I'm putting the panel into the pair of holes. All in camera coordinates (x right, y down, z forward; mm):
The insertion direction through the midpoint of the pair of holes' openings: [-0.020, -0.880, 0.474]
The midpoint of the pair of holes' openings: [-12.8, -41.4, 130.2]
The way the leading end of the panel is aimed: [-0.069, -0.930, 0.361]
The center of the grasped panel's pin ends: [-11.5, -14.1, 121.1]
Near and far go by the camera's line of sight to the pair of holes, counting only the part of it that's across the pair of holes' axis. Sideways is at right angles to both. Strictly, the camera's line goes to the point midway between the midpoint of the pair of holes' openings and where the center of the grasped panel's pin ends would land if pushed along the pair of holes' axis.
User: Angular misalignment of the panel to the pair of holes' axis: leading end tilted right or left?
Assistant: Left
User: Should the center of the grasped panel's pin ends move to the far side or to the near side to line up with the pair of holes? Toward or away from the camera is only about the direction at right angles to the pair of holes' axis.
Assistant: Near side
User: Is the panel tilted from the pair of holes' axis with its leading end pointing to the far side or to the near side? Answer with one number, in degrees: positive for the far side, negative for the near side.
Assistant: -6.8
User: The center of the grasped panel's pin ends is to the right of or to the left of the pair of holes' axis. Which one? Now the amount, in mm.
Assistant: 1.3 mm right
